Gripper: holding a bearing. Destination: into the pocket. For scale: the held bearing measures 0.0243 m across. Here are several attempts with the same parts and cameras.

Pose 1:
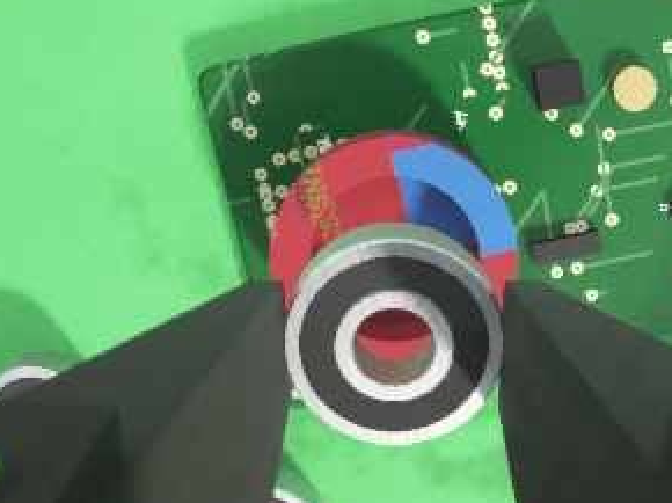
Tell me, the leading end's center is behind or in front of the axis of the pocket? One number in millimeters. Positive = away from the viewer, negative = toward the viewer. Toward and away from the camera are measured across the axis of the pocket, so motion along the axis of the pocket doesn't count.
0.0
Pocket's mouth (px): (393, 261)
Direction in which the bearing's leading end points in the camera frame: [0.00, -0.28, 0.96]
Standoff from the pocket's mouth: 25.1 mm

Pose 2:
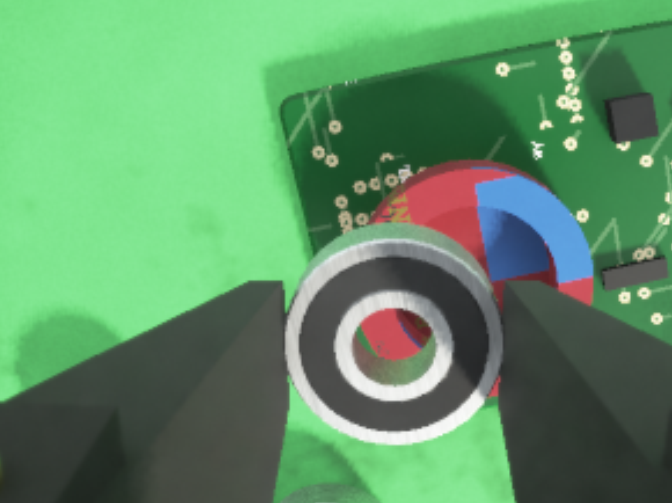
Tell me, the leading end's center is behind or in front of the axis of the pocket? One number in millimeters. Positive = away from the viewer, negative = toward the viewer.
-6.4
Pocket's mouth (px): (475, 288)
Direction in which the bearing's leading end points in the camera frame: [0.00, -0.28, 0.96]
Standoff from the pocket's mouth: 27.1 mm

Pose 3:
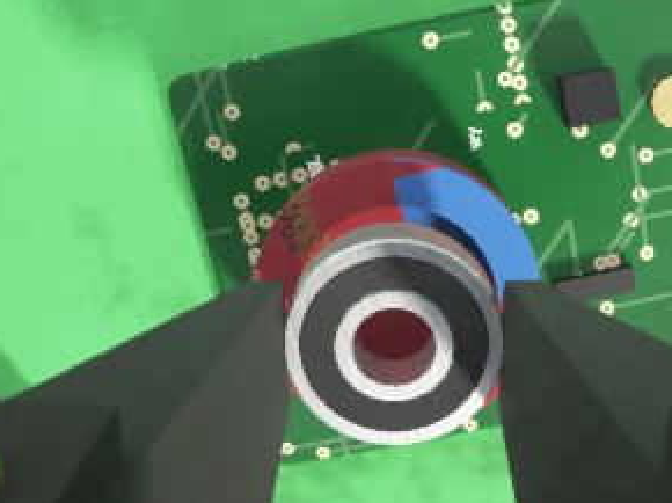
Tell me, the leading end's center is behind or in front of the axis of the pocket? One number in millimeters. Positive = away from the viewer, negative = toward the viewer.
0.0
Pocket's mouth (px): (396, 305)
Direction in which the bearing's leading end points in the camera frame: [0.00, -0.28, 0.96]
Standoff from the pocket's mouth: 6.5 mm

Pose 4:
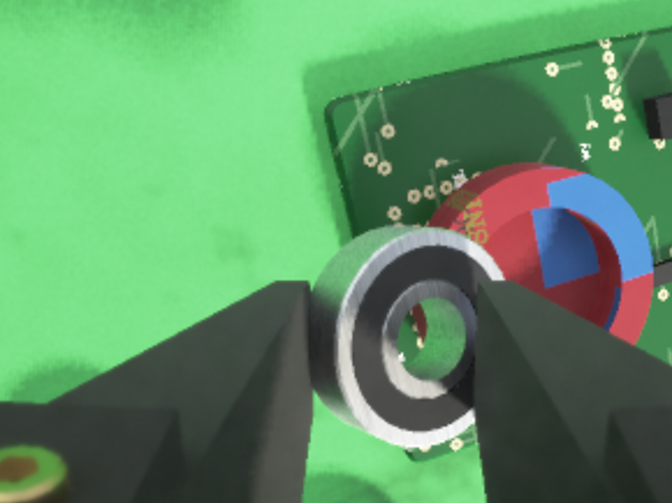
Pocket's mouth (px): (547, 293)
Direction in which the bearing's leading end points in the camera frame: [-0.56, -0.06, 0.83]
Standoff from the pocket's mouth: 15.7 mm

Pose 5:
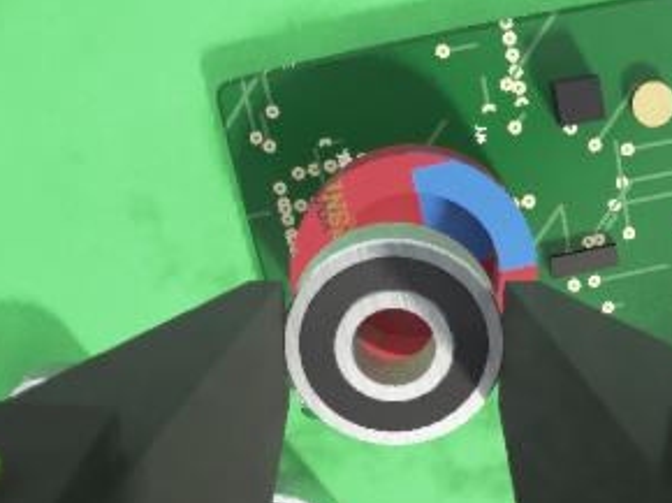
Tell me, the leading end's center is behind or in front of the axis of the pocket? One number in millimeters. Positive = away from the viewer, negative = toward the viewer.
-2.8
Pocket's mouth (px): (414, 276)
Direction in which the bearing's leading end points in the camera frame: [0.01, -0.28, 0.96]
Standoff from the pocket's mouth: 24.9 mm
